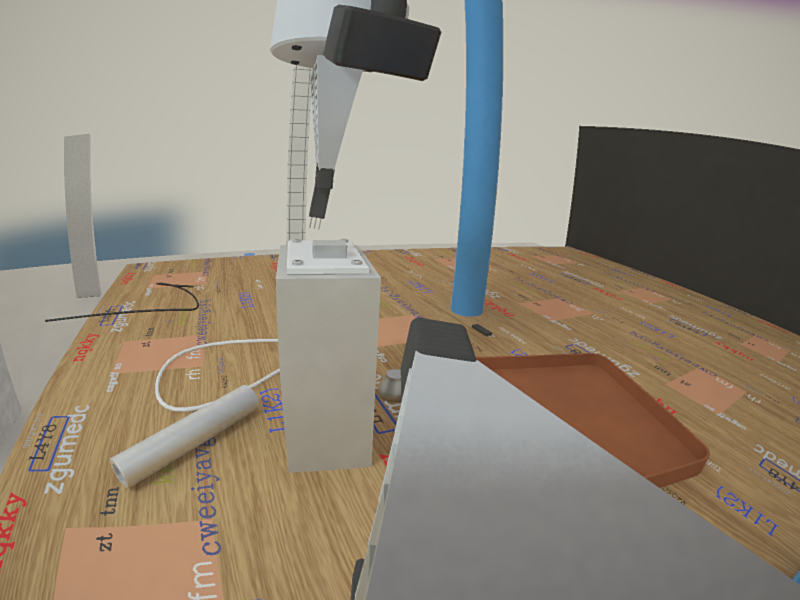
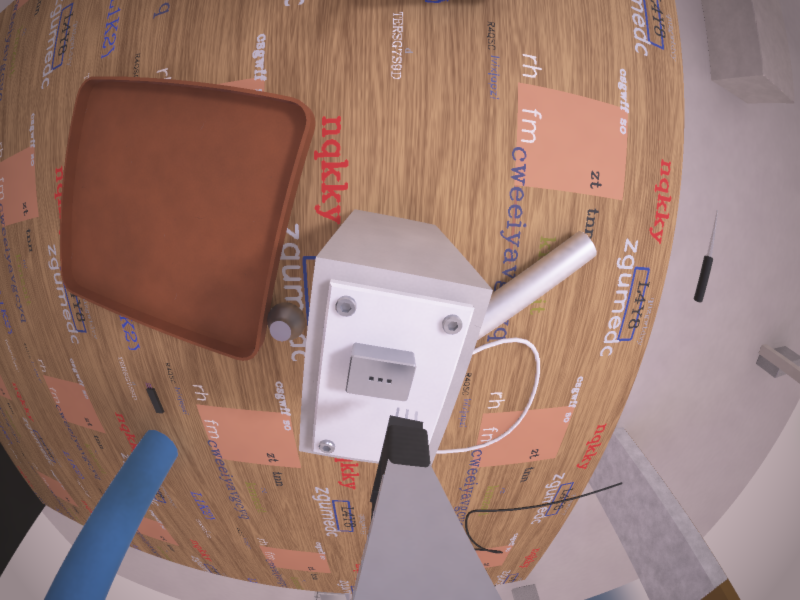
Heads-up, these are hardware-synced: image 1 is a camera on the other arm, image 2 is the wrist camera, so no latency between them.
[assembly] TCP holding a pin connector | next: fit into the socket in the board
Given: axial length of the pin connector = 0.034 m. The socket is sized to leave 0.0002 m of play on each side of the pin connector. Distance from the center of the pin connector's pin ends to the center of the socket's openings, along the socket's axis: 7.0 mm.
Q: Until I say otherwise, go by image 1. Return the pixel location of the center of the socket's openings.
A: (329, 242)
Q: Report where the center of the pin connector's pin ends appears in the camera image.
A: (314, 228)
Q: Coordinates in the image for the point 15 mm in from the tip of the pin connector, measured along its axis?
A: (319, 202)
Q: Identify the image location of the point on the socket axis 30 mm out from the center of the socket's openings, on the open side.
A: (331, 187)
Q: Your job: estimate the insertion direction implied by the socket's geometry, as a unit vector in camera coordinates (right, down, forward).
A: [-0.07, 0.95, 0.31]
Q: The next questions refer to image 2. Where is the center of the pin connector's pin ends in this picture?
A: (407, 410)
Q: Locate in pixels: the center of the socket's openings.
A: (380, 380)
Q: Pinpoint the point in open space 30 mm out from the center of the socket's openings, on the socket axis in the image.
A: (379, 459)
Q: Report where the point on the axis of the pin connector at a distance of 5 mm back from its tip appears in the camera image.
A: (405, 420)
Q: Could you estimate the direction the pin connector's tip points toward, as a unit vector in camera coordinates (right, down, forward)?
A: [0.10, -0.23, 0.97]
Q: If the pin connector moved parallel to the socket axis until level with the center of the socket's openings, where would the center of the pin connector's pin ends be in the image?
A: (405, 395)
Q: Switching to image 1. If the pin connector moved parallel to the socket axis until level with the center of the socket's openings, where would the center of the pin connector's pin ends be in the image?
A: (314, 240)
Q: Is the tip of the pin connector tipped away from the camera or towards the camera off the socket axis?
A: away
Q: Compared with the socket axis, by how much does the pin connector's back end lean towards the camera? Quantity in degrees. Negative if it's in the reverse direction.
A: 5
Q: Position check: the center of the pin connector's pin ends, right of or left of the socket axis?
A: left
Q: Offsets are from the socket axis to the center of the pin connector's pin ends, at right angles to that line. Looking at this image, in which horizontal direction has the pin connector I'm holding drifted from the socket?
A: To the left.
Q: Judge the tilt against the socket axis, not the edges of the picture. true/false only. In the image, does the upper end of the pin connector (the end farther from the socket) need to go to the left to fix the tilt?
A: true
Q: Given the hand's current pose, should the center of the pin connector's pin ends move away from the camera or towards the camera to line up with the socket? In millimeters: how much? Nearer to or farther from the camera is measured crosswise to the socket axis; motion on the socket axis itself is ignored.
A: 3.4 mm towards
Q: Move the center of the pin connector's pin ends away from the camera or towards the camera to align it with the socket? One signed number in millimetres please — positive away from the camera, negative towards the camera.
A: -3.4
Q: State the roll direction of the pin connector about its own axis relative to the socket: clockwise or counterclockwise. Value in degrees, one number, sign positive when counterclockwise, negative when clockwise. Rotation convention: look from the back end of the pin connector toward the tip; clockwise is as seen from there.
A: 1
